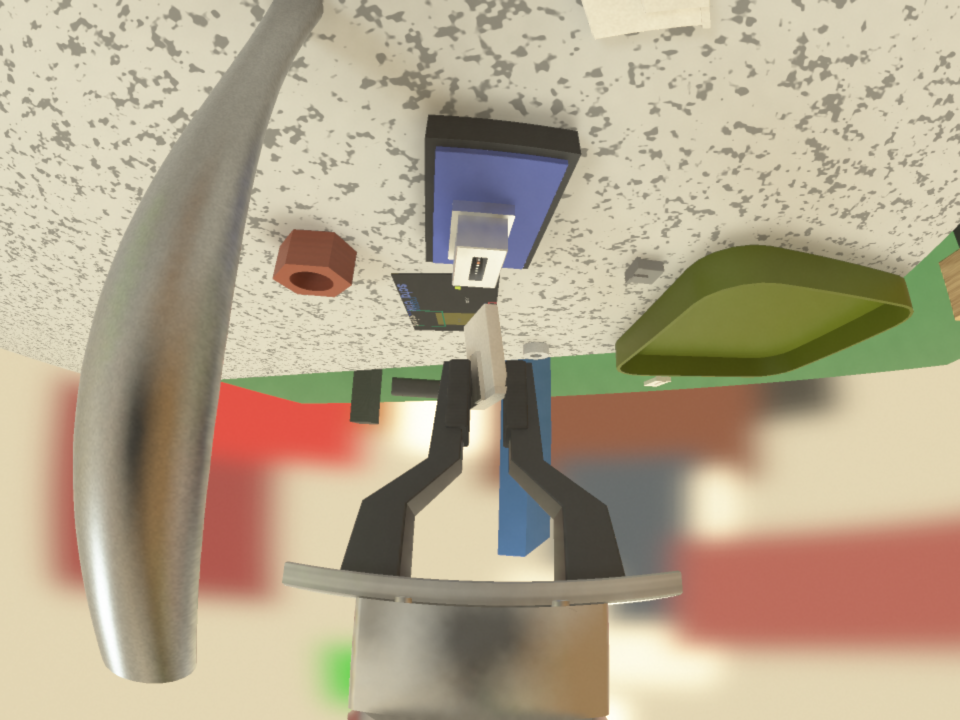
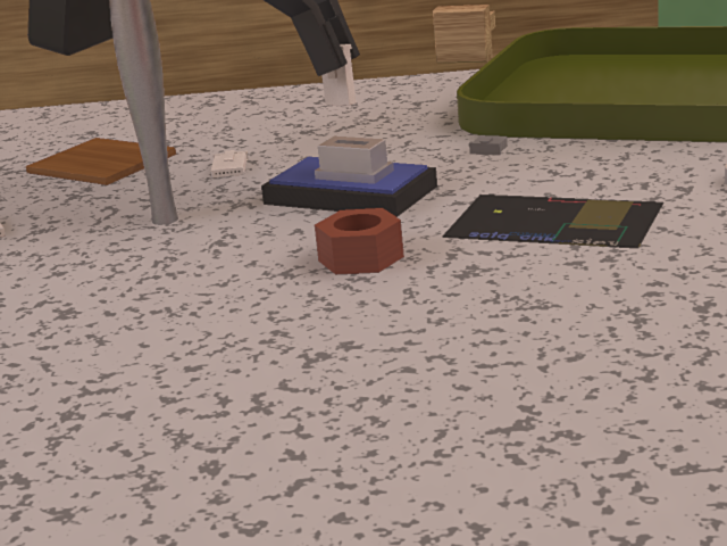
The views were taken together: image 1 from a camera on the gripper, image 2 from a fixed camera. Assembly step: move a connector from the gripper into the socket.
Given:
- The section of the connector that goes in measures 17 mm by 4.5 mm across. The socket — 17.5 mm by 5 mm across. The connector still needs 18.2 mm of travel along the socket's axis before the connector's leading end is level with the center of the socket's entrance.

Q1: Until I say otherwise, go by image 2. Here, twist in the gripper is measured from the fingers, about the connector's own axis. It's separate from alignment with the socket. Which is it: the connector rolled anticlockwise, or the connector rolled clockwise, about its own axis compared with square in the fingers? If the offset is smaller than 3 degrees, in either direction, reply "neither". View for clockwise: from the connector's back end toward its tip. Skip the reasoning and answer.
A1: Clockwise
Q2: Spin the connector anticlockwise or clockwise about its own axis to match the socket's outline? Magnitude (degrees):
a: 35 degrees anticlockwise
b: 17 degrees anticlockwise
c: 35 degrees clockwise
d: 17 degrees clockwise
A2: b
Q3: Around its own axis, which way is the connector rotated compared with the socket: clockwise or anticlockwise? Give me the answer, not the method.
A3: Clockwise
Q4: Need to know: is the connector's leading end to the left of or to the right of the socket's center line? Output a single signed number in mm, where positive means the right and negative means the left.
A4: -3.1
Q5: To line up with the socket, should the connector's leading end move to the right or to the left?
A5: Right
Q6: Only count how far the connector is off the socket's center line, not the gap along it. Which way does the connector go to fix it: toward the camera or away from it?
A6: Toward the camera, 2.7 mm.
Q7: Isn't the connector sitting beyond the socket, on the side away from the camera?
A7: Yes
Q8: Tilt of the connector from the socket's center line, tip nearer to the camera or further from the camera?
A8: Nearer
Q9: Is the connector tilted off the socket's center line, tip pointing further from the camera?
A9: No
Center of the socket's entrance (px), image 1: x=477, y=269
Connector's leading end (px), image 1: x=479, y=316
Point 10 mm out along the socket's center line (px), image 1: x=476, y=296
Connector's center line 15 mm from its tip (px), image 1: x=484, y=361
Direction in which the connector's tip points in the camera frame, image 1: [-0.10, -0.94, 0.33]
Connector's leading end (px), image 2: x=340, y=104
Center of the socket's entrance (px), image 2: x=351, y=142
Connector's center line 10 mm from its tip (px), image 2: x=338, y=83
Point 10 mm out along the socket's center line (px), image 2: x=349, y=121
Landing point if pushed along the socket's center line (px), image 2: x=344, y=141
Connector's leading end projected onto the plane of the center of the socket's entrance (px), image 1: x=481, y=264
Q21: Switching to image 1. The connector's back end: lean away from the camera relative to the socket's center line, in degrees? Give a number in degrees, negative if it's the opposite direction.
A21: -5
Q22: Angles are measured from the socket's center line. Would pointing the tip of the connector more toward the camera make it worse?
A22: No
